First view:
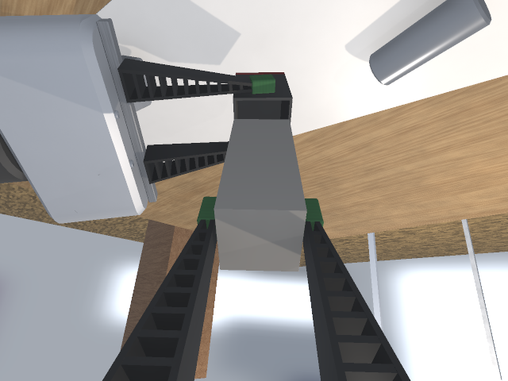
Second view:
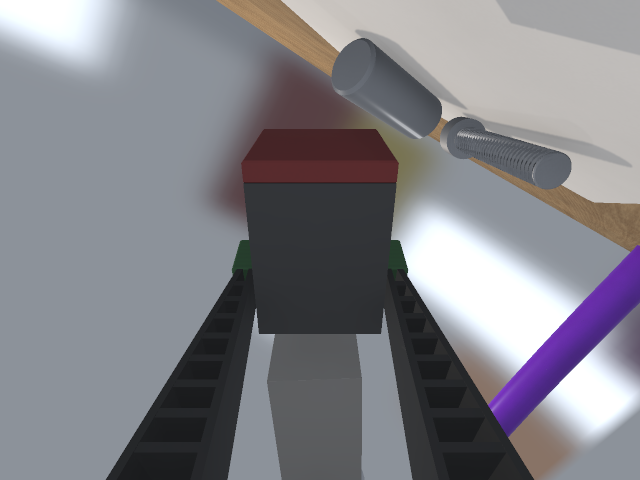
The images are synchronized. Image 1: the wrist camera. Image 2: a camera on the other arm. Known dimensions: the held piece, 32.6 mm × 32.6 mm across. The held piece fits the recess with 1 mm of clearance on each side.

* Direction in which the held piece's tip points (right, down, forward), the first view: [0.03, -0.58, 0.81]
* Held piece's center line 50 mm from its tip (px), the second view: (320, 434)
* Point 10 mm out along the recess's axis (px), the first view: (262, 132)
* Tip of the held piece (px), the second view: (314, 346)
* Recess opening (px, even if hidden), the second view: (320, 296)
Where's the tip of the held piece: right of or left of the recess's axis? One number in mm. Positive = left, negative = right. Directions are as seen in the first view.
+1.7
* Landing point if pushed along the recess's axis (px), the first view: (260, 128)
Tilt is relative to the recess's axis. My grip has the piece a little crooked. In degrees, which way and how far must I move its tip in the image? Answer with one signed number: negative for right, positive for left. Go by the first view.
2°
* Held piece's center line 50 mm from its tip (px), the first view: (260, 191)
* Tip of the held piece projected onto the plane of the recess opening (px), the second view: (314, 299)
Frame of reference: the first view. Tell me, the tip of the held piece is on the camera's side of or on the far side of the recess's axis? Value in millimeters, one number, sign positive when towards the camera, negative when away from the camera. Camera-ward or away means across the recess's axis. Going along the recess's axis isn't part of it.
-1.8
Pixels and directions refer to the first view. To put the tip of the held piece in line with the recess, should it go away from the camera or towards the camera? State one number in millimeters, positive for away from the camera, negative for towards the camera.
-1.8
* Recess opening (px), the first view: (262, 125)
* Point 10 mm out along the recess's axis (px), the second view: (320, 318)
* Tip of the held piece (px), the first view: (261, 144)
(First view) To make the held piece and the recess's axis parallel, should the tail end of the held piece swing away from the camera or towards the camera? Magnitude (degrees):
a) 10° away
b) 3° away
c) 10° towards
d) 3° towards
b
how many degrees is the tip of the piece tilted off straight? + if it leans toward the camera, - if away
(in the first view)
-3°
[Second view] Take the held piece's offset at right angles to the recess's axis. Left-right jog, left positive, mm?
-2.0 mm
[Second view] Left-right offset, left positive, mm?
2.0 mm
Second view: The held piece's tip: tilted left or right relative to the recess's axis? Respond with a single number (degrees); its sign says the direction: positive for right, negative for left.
-3
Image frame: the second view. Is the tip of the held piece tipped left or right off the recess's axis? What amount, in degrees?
Left, 3°
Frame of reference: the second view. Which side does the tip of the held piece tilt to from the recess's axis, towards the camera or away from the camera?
Away
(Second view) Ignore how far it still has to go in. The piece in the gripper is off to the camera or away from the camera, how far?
To the camera, 1.5 mm.
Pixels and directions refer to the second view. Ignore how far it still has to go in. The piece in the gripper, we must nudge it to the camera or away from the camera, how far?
Away from the camera, 1.5 mm.
